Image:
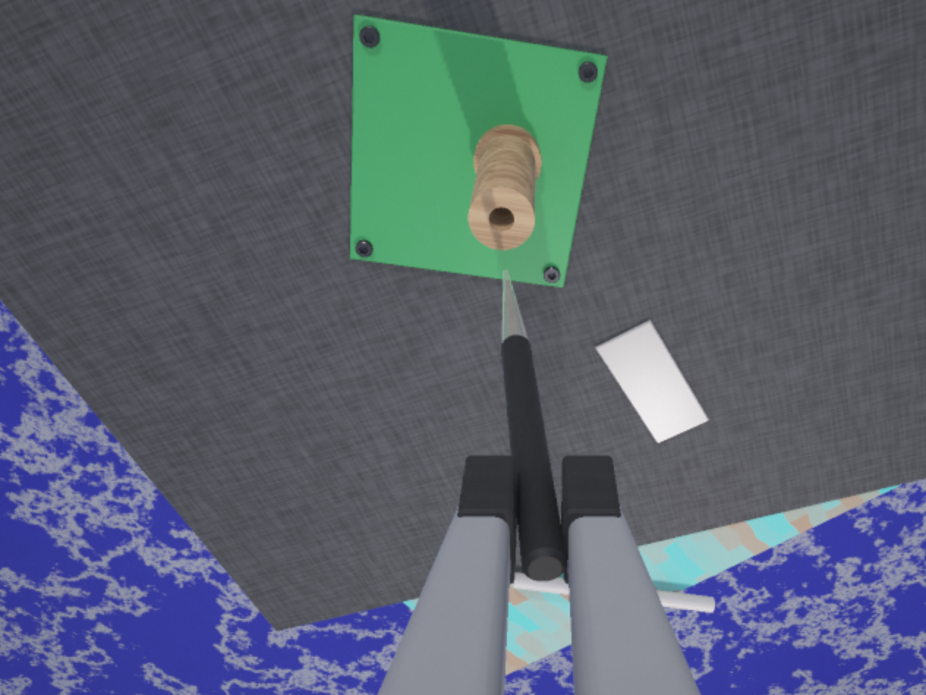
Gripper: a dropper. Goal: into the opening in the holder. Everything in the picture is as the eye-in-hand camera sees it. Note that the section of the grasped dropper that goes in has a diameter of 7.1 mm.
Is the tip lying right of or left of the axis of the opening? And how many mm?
2.7 mm right
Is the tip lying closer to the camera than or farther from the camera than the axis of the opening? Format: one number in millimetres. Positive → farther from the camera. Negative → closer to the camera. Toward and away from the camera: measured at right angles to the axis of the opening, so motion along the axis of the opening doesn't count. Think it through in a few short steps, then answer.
Tip at [505, 271], opening at [501, 219]
Gap along the axis ≈ 1.3 mm
Pushed straight in, it lands at [505, 269]
Its miss has a component of 49.6 px farther from the camera
Scale that way ≈ 3.08 px/mm
Offset = 49.6 / 3.08 = 16.1 mm
So: +16.1
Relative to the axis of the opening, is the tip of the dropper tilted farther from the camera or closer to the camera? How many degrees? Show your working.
Tip at [505, 271]
50 mm back along its center line: [515, 347]
If it were straight, that would be at [498, 360]
The difference has a component of 13.5 px closer to the camera
At about 3.39 px/mm, that's 13.5 / 3.39 = 4.0 mm
Its tail end leans asin(4.0 / 50) = 5° that way, so its tip points farther from the camera
So: 5° farther
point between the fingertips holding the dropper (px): [539, 490]
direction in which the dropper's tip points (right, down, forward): [-0.09, -0.50, 0.86]
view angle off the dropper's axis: 22°
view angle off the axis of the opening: 22°
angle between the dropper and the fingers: 6°
